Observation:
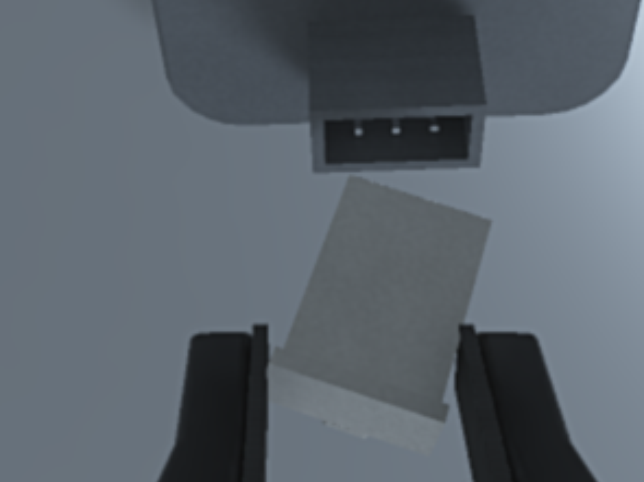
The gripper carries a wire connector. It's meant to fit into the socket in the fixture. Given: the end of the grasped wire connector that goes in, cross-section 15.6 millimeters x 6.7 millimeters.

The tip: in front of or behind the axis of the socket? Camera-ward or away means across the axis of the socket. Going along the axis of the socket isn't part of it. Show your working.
Tip at (414, 214), socket at (396, 140)
Gap along the axis ≈ 9.3 mm
Pushed straight in, it lands at (409, 149)
Its miss has a component of 10.2 px away from the viewer
Scale that way ≈ 6.06 px/mm
Offset = 10.2 / 6.06 = 1.7 mm
Answer: Behind
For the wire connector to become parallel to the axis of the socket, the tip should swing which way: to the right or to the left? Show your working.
Tip at (414, 214)
20 mm back along its center line: (364, 368)
If it were straight, that would be at (427, 375)
The difference has a component of 62.4 px to the left
At about 10.37 px/mm, that's 62.4 / 10.37 = 6.0 mm
Its rear end leans asin(6.0 / 20) = 17° that way, so its tip points to the right
Answer: Left
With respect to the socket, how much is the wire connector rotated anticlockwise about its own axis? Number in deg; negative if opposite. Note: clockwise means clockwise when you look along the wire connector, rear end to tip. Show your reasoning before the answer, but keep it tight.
Across its tip, its midline runs from (345, 191) to (485, 237)
Matched to the socket, that would run from (344, 199) to (487, 229)
So it's rolled about 10° clockwise
Answer: -10
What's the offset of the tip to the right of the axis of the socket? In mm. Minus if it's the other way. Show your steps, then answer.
Tip at (414, 214), socket at (396, 140)
Gap along the axis ≈ 9.3 mm
Pushed straight in, it lands at (409, 149)
Its miss has a component of 12.1 px to the right
Scale that way ≈ 9.04 px/mm
Offset = 12.1 / 9.04 = 1.3 mm
Answer: 1.3
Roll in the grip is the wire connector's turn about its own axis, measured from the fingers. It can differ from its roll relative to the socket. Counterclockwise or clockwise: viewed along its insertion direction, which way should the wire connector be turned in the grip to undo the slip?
It should be turned counterclockwise in the grip.
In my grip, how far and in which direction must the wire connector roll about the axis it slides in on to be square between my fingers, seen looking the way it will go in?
7° counterclockwise
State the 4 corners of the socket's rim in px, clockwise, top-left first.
(322, 120), (472, 114), (468, 159), (324, 164)
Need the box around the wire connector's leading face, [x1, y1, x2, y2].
[340, 172, 492, 254]
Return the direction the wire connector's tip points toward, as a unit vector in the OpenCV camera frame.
[0.30, -0.76, 0.58]
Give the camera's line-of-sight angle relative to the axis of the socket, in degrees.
47°
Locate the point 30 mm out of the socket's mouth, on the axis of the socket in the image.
(413, 373)
